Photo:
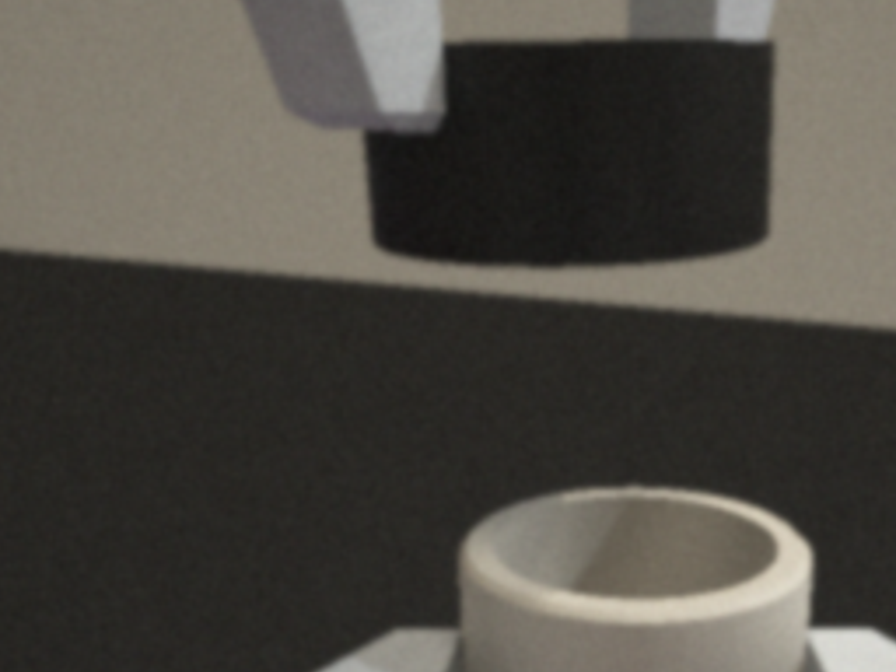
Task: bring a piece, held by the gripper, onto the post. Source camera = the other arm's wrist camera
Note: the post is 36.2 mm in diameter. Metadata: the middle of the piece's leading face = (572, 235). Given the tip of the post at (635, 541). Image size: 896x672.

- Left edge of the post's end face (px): (468, 540)
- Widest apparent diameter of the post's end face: 335 px
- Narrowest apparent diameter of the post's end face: 122 px
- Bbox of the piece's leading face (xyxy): [372, 211, 768, 269]
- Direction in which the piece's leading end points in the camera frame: [0.01, 0.94, 0.34]
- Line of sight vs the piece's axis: 82.0 degrees
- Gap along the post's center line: 30.3 mm
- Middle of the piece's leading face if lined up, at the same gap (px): (640, 244)
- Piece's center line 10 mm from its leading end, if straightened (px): (572, 133)
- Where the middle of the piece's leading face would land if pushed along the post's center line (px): (572, 514)

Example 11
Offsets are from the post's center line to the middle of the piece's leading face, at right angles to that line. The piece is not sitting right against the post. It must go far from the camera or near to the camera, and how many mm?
Near to the camera, by 8.2 mm.

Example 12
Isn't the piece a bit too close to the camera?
No

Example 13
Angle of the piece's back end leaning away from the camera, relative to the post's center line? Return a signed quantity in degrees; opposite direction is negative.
-2.6

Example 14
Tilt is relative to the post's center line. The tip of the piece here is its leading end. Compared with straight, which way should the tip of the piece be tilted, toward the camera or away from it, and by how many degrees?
Toward the camera, 2.6°

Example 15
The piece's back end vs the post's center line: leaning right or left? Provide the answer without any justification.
Left

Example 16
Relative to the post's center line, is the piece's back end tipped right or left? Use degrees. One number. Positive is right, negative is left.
-1.6
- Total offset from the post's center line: 10.6 mm
